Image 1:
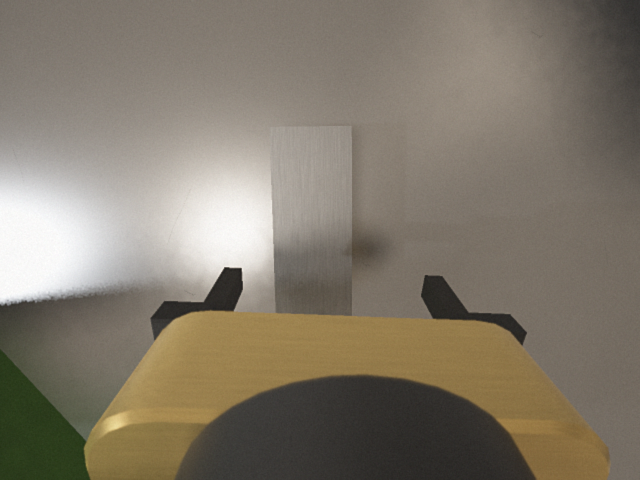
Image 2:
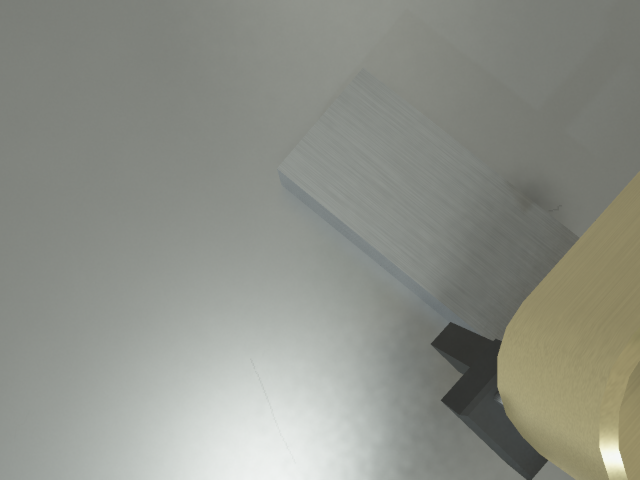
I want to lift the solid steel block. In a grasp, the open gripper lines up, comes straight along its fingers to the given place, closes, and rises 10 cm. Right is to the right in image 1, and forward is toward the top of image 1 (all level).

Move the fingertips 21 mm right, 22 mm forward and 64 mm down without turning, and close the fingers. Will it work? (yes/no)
no
